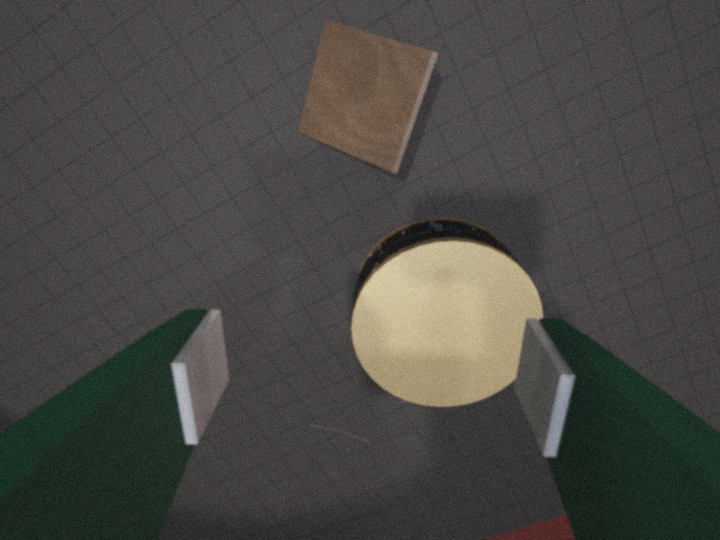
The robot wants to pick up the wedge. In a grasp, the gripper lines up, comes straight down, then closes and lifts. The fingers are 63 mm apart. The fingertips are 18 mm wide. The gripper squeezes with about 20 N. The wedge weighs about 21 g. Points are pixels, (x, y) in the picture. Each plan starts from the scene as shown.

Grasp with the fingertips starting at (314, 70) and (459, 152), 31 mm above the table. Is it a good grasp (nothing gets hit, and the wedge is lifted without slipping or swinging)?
No.

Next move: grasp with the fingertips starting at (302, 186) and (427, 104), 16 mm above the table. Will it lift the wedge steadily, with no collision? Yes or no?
No
